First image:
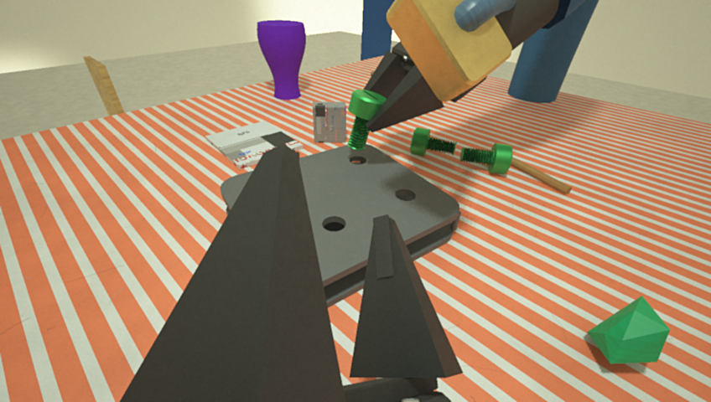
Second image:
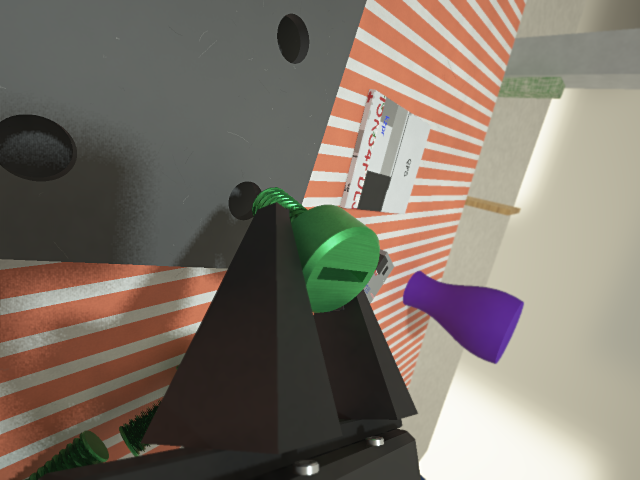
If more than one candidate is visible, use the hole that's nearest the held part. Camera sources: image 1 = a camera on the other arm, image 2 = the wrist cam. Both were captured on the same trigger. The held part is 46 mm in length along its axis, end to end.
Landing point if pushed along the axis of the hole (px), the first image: [355, 160]
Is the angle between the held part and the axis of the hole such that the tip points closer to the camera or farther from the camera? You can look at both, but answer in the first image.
Closer
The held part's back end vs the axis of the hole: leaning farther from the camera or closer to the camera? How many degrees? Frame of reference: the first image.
3.7° farther
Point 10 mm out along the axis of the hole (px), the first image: [358, 150]
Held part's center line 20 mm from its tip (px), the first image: [362, 125]
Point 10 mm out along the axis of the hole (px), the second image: [260, 207]
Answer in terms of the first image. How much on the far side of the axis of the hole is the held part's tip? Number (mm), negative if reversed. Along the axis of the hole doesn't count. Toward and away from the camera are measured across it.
-0.2
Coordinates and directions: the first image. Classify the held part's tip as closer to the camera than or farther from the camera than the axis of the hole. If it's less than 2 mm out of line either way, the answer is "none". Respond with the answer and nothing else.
none
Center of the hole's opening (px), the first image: [357, 160]
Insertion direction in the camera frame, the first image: [-0.03, 0.81, 0.59]
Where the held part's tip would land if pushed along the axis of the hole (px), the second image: [249, 197]
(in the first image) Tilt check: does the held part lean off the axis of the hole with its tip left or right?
Left
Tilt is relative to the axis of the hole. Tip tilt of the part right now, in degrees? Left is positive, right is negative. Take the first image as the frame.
+13.2°
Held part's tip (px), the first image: [355, 146]
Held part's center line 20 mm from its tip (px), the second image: [297, 230]
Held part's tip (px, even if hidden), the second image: [270, 205]
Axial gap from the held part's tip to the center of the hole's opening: 13.6 mm
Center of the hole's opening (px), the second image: [246, 201]
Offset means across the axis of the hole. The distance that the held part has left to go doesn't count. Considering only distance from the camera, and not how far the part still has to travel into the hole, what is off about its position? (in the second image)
It is too far from the camera
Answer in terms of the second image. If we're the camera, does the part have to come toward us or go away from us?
toward us
